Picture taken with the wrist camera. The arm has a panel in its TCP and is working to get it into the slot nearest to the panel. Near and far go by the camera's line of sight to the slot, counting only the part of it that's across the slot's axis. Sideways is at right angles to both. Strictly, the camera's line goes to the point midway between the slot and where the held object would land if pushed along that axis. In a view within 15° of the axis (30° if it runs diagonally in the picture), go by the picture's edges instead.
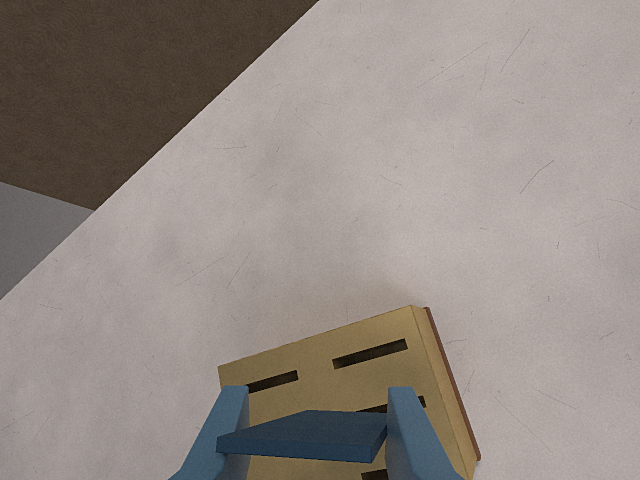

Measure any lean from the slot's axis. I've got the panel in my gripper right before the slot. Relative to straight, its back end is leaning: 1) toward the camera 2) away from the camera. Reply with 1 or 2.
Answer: 1

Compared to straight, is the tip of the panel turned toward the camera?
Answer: No

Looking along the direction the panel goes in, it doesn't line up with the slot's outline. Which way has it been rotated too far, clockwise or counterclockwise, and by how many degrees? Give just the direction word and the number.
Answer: clockwise 15

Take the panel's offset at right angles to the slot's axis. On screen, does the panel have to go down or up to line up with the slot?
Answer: Down

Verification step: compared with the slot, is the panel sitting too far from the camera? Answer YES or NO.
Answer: YES

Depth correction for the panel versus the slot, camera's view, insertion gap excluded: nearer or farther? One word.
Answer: nearer
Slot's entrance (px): (384, 410)
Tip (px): (349, 415)
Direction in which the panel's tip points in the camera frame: [0.23, 0.32, 0.92]
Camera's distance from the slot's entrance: 17.1 cm
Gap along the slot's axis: 19.6 mm
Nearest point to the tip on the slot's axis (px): (369, 420)
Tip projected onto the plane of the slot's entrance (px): (366, 407)
